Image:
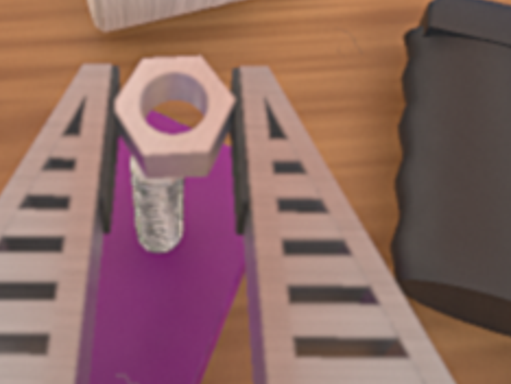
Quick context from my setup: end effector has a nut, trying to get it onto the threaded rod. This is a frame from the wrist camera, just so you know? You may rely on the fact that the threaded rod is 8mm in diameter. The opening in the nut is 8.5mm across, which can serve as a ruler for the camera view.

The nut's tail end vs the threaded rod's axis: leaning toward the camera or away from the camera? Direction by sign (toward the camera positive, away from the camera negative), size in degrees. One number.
1
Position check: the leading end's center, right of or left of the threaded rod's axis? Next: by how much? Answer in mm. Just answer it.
right, 2 mm
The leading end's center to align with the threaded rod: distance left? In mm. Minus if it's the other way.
2
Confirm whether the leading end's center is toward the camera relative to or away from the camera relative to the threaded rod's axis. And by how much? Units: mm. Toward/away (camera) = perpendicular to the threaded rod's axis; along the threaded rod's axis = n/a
toward, 2 mm
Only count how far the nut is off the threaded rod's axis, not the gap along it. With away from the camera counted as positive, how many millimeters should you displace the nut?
2 mm
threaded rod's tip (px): (157, 159)
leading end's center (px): (175, 129)
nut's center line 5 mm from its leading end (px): (174, 109)
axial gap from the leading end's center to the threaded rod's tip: 12 mm
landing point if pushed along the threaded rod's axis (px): (174, 171)
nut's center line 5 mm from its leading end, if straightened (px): (175, 109)
